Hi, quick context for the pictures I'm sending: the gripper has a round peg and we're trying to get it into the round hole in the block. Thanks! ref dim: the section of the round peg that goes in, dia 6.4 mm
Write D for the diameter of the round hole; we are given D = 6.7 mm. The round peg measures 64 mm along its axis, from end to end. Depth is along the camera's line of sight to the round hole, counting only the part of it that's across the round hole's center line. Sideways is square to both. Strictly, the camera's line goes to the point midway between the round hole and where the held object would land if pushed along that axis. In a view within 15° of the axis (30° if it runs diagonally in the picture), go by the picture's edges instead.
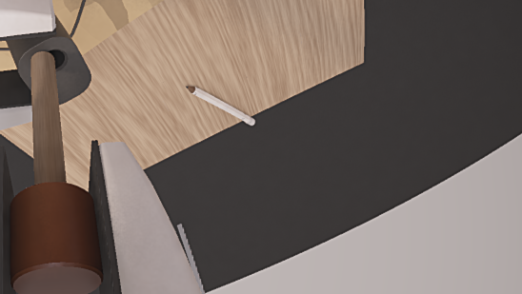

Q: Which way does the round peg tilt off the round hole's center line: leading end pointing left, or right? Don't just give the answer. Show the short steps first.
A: Leading end at (42,61)
50 mm back along its center line: (52,215)
If it were straight, that would be at (111,203)
The difference has a component of 57.2 px left
At about 5.23 px/mm, that's 57.2 / 5.23 = 10.9 mm
Its tail end leans asin(10.9 / 50) = 13° that way, so its leading end points right
=> right

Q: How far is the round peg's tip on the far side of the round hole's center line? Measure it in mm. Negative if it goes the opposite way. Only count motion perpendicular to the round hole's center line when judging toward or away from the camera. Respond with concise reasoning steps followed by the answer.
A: Leading end at (42,61), round hole at (54,61)
Gap along the axis ≈ 0.8 mm
Pushed straight in, it lands at (41,59)
Its miss has a component of 6.9 px closer to the camera
Scale that way ≈ 2.85 px/mm
Offset = 6.9 / 2.85 = 2.4 mm
=> -2.4
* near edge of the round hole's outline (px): (49,52)
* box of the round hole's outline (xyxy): [42, 51, 65, 70]
